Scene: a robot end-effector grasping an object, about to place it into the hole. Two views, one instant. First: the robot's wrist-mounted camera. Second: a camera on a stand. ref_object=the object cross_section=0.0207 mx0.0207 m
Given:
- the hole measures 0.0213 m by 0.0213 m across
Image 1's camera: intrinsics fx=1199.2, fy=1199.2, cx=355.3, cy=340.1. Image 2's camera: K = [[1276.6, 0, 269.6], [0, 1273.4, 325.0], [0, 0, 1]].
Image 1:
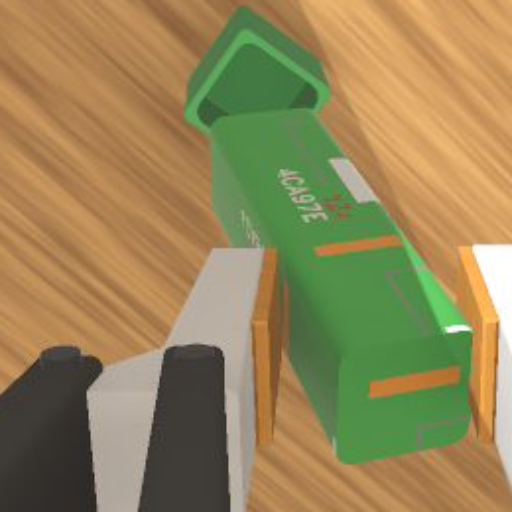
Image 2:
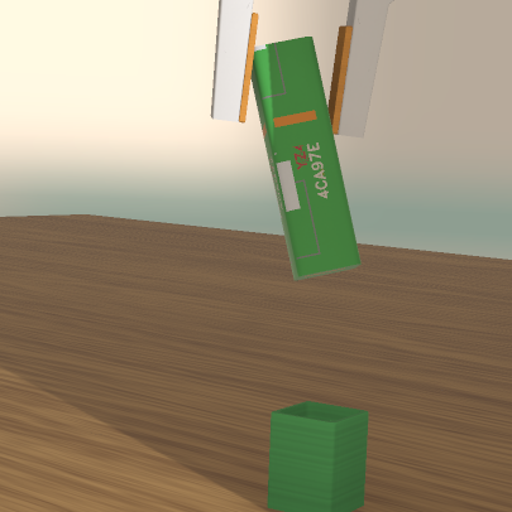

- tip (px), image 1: (264, 162)
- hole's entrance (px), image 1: (257, 104)
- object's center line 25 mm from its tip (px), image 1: (303, 227)
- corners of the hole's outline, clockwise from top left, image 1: (245, 37), (324, 93), (269, 168), (191, 115)
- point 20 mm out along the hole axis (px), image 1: (260, 127)
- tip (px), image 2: (327, 272)
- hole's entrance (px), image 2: (320, 411)
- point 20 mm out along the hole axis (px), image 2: (323, 351)
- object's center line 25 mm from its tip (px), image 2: (311, 197)
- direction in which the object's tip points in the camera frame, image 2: [0.21, 0.98, -0.03]
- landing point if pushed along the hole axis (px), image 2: (320, 411)
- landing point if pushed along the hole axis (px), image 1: (257, 104)
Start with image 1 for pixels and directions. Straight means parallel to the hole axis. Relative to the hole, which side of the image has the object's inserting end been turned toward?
Left
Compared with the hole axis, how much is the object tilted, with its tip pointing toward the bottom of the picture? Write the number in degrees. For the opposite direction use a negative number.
-11.0
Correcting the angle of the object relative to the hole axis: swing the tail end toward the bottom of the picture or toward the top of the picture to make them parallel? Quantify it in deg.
11.0 degrees up
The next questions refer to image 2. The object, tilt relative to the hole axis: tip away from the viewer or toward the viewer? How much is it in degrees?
9.5 degrees toward
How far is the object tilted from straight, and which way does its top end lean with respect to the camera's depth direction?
9.5 degrees, top end away from the camera
